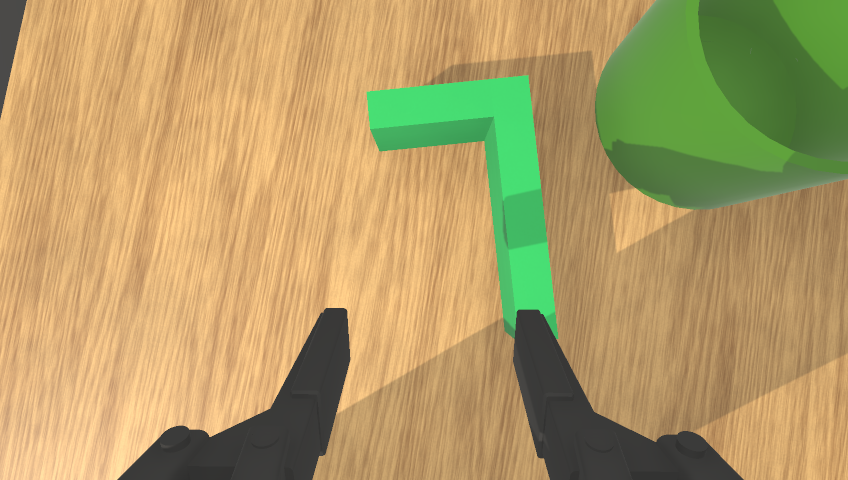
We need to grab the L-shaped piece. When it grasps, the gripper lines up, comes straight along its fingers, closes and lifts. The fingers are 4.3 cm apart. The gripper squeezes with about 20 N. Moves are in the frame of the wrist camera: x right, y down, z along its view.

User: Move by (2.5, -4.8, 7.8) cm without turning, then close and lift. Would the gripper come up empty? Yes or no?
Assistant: No
